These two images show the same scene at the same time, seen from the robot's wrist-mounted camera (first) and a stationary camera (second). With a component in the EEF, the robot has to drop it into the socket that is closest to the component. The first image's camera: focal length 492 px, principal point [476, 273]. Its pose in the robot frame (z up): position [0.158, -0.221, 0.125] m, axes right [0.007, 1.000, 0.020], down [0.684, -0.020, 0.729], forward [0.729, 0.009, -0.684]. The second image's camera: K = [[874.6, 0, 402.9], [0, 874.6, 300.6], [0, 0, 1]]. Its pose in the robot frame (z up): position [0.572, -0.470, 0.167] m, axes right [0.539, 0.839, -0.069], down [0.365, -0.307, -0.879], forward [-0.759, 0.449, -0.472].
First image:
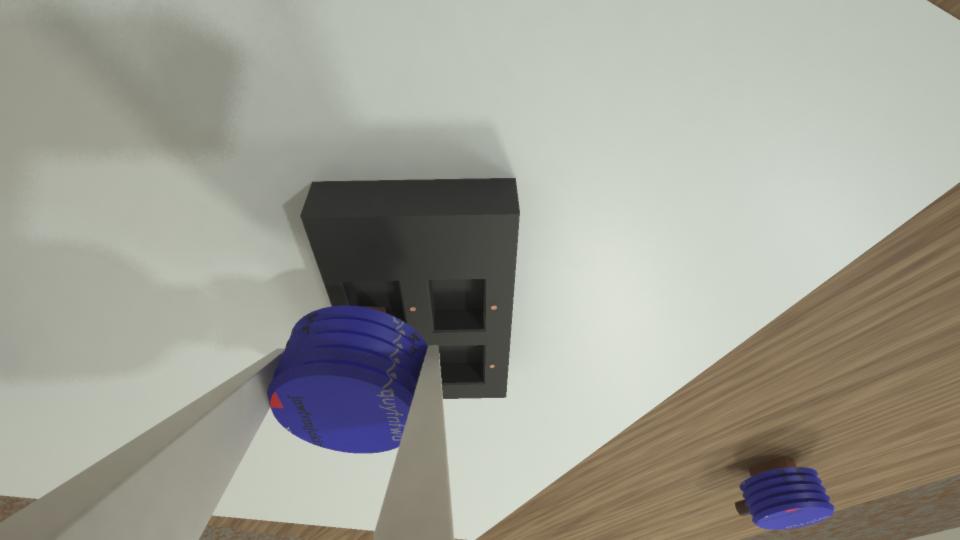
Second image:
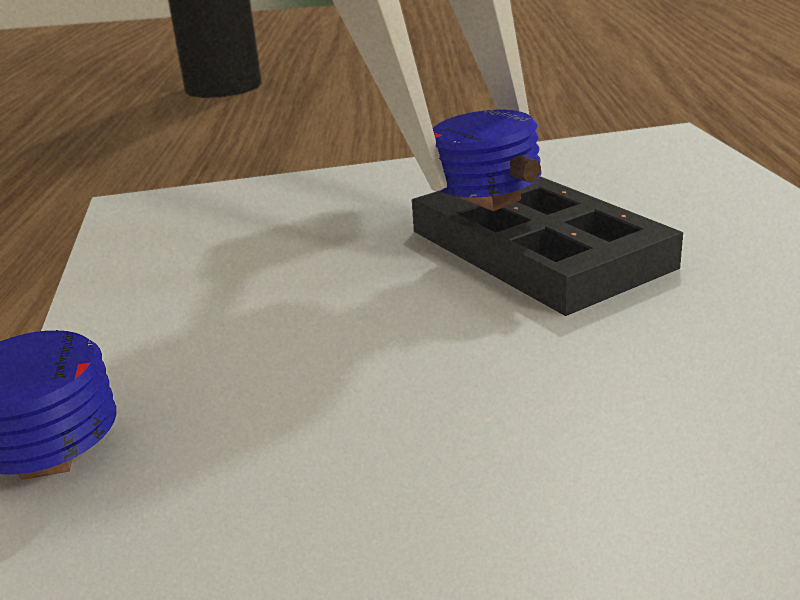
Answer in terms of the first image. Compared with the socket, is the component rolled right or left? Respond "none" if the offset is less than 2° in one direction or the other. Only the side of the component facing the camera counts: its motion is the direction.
none
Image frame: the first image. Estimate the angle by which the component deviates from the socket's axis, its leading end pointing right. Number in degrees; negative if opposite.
+5
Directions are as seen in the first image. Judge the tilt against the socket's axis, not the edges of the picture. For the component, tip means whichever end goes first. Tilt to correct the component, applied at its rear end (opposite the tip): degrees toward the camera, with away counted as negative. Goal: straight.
-2°
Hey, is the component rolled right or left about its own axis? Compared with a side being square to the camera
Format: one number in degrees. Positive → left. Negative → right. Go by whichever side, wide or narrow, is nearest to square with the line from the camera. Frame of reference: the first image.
+18
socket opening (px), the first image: [376, 309]
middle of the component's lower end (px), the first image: [368, 329]
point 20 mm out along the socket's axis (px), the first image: [368, 358]
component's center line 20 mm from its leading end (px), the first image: [354, 379]
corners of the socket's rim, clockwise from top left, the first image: [341, 283], [397, 282], [407, 332], [357, 333]
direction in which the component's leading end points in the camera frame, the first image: [0.05, -0.69, 0.72]
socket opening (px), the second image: [493, 216]
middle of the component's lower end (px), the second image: [490, 199]
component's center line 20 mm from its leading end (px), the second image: [484, 155]
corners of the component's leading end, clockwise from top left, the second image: [461, 198], [487, 188], [519, 200], [493, 211]
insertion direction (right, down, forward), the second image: [0.07, 0.88, 0.47]
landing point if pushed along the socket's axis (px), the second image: [490, 217]
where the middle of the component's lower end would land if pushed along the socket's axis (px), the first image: [371, 310]
